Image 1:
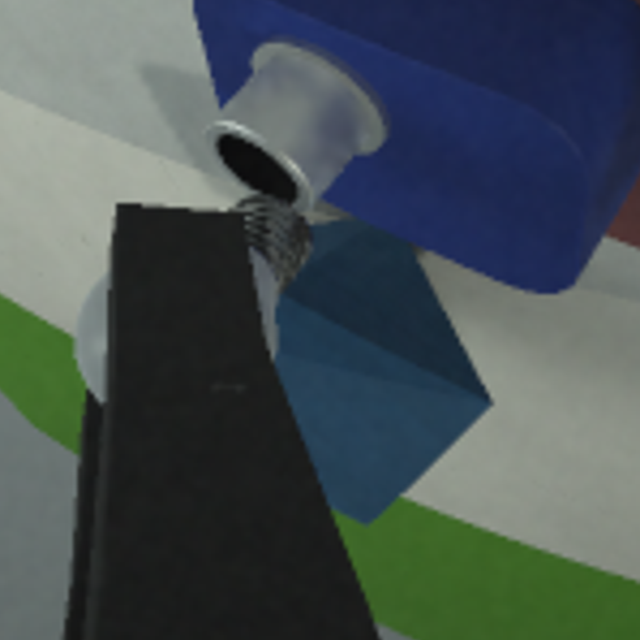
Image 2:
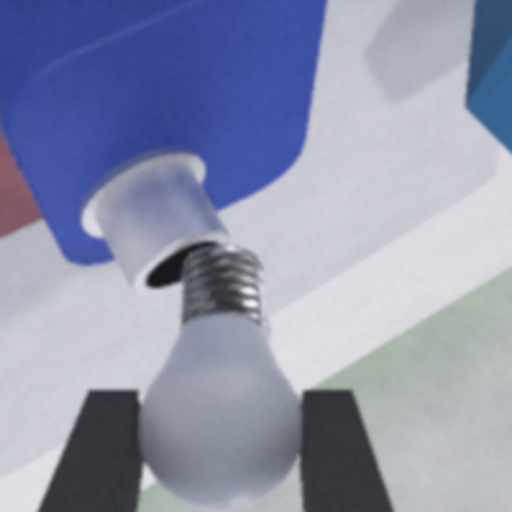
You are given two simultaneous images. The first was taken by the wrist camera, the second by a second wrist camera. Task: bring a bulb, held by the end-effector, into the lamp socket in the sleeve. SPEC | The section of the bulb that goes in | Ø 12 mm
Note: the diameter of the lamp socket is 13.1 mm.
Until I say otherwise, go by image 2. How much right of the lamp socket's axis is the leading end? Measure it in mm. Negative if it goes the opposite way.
5.2
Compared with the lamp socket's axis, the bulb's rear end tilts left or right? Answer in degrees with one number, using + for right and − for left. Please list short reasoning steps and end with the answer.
Leading end at (223, 266)
30 mm back along its center line: (220, 458)
If it were straight, that would be at (326, 446)
The difference has a component of 96.6 px left
At about 7.56 px/mm, that's 96.6 / 7.56 = 12.8 mm
Its rear end leans asin(12.8 / 30) = 25° that way, so its leading end points right
Answer: -25
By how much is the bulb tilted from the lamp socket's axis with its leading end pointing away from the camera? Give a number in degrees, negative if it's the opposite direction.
19
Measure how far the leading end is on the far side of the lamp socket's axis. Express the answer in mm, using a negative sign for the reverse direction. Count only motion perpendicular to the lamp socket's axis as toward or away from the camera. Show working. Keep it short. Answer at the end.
Image 2: leading end at (223, 266), lamp socket at (182, 265)
Image 1: leading end at (270, 232), lamp socket at (256, 169)
Let g be the gap along the axis, d the offset away from image 2's camera, and s the offset to the right in image 2
s ≈ 5.2 mm
In image 2 it looks 3.0 mm out along the axis: 0.93 g + 0.36 d - 0.01 s = 3.0
In image 1 it looks 6.7 mm across the axis (right is positive): -0.8 d + 0.59 s = 6.7
Solving: g = 5.0 mm, d = -4.5 mm
Answer: -4.5
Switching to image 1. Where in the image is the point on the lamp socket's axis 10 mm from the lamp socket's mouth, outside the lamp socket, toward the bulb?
(206, 224)
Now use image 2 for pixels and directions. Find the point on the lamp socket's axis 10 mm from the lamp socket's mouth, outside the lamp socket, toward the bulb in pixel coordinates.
(213, 320)
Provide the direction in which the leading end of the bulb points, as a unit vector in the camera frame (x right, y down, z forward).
[-0.01, -0.85, 0.53]
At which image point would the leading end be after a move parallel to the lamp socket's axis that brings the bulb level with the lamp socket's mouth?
(207, 238)
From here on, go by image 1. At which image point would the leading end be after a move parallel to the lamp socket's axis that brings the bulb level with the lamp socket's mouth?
(294, 204)
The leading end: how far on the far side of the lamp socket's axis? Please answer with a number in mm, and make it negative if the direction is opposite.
1.7
